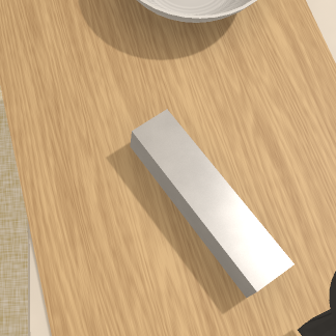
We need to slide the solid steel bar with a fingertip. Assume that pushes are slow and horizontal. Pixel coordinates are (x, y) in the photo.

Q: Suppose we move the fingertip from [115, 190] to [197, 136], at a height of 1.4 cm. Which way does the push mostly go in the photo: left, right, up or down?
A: right

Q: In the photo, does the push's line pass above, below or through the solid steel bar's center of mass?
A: Above it

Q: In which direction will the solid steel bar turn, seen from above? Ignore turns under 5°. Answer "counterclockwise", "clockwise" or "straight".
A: clockwise
